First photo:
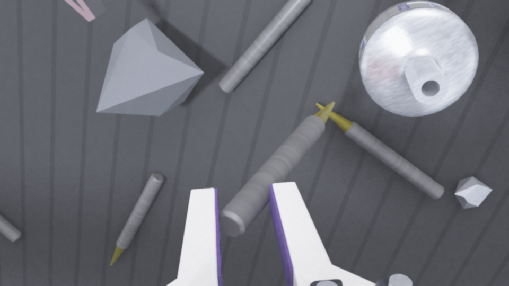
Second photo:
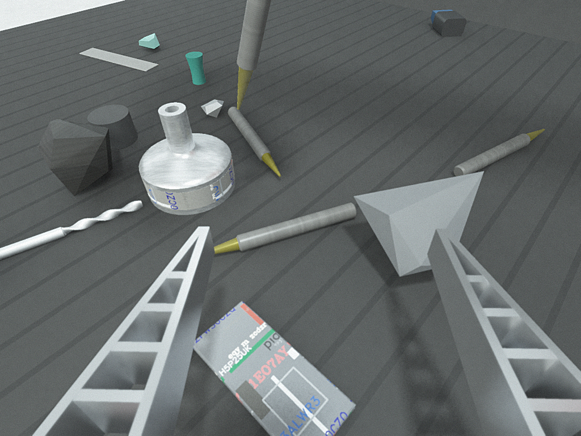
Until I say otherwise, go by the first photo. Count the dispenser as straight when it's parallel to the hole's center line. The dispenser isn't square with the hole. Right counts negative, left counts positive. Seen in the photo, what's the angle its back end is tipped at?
17.5°

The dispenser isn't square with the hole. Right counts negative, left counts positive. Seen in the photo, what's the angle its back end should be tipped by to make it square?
-17.5°

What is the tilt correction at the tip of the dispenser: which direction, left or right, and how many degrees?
Left, 17.5°

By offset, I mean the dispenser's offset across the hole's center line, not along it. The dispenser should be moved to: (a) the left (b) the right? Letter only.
b
